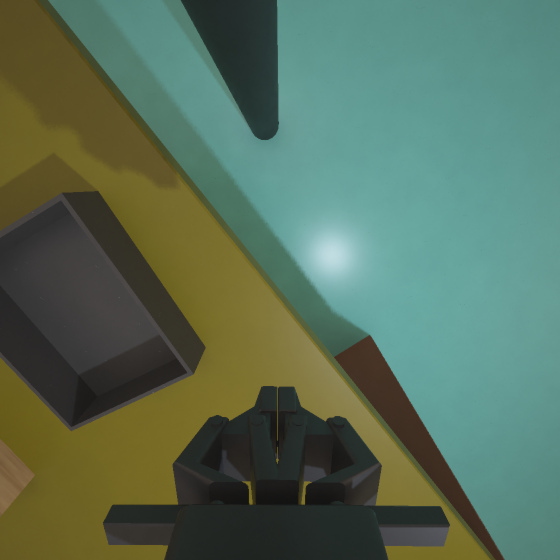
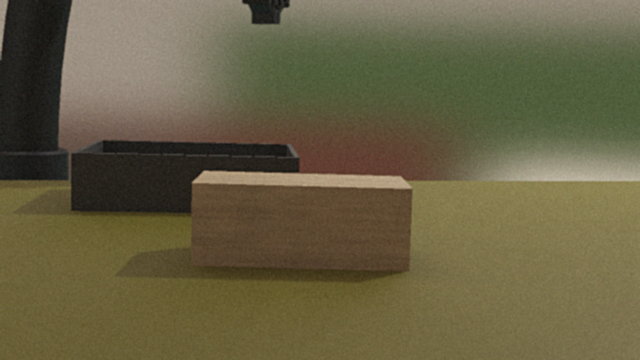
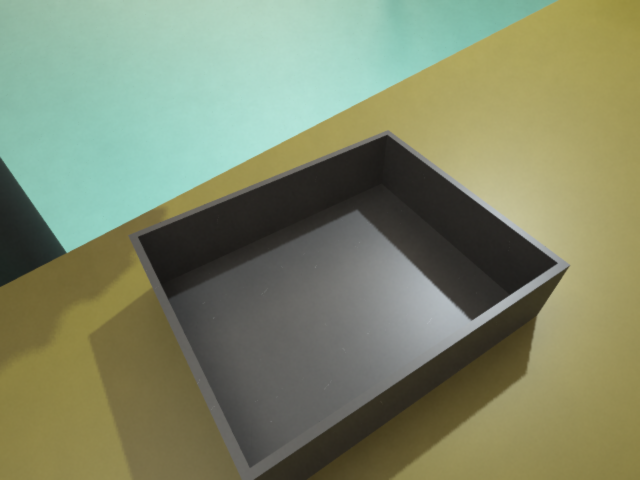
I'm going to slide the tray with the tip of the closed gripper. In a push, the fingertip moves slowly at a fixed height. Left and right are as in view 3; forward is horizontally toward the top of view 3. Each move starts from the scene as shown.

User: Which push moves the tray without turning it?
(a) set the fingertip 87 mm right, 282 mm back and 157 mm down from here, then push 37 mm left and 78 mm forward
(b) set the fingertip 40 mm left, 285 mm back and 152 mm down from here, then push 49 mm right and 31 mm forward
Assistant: (a)

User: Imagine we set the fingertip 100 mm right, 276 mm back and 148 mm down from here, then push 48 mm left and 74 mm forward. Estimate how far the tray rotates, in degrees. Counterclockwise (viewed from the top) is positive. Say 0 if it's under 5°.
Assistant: 0

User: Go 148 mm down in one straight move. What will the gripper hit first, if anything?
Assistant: Nothing

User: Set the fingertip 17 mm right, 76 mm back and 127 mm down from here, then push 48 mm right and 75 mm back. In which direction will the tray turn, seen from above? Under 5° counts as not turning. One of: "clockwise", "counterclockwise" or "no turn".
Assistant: clockwise

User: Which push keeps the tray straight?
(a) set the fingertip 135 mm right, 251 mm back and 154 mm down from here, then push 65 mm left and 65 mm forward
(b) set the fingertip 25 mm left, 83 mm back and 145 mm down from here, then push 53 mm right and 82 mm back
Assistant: (b)

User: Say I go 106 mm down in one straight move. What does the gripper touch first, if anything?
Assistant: Nothing
